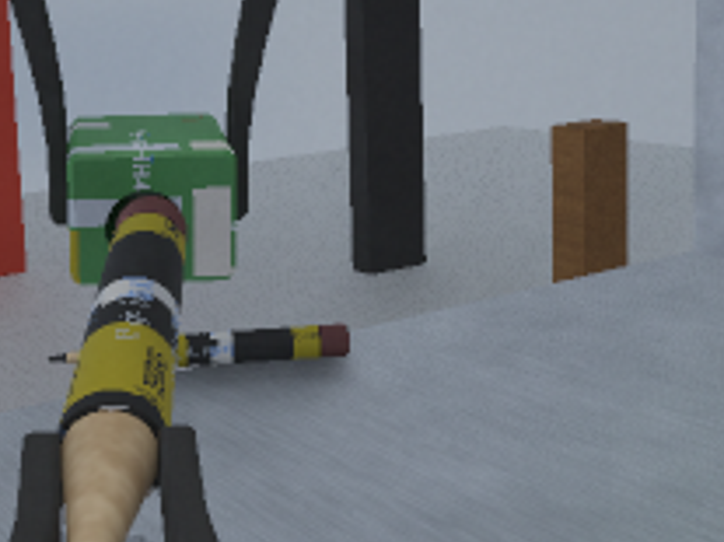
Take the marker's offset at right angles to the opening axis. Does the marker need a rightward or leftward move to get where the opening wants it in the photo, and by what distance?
Leftward, 1.4 mm

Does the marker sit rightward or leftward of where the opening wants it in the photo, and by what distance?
Rightward, 1.4 mm

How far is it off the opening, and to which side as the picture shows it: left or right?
1.4 mm to the right

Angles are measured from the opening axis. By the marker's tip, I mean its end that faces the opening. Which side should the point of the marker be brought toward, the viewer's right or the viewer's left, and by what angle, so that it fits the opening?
The viewer's left, 6°

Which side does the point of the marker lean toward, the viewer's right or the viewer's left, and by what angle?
The viewer's right, 6°

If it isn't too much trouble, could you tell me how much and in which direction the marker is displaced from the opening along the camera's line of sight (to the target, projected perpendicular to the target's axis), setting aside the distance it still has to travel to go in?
2.1 mm toward the camera
